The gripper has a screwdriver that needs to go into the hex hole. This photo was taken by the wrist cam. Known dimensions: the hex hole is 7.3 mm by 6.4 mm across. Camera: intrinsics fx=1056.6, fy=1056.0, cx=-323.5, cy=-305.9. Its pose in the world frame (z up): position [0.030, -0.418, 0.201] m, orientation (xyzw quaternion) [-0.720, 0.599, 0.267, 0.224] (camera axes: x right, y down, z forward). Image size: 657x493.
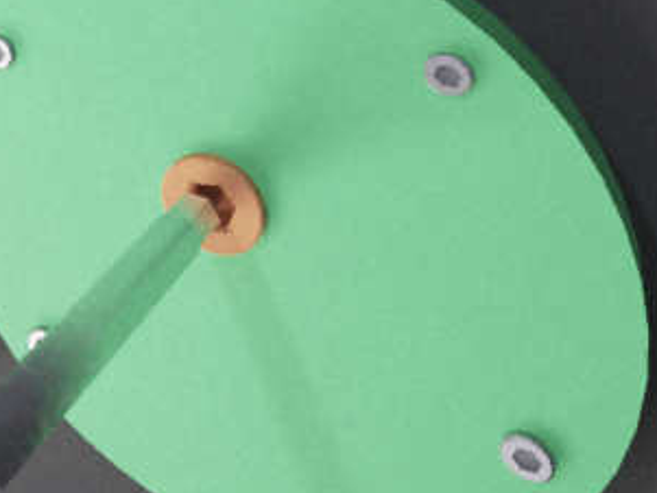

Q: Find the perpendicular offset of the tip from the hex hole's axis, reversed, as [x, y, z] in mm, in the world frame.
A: [0.3, -1.0, 0.0]

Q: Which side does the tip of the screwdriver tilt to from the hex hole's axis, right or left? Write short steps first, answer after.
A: Tip at (197, 213)
50 mm back along its center line: (66, 359)
If it were straight, that would be at (84, 361)
The difference has a component of 19.5 px left
At about 8.67 px/mm, that's 19.5 / 8.67 = 2.2 mm
Its back end leans asin(2.2 / 50) = 3° that way, so its tip points right
Final answer: right

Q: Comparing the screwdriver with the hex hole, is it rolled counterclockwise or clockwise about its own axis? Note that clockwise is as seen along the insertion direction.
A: clockwise

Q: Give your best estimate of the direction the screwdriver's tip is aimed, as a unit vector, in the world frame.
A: [0.02, -0.04, -1.00]

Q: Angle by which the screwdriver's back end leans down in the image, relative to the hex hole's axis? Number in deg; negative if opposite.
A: 1

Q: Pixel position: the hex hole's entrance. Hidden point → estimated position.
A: (210, 206)

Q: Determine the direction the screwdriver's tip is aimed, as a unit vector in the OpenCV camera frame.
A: [0.69, -0.01, 0.73]

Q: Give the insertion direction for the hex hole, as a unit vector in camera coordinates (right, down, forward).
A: [0.65, 0.00, 0.76]

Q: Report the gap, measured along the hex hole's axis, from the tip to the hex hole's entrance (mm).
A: 3.4 mm

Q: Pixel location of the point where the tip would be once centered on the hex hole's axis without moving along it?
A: (204, 214)

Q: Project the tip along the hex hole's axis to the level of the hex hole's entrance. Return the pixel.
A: (203, 205)
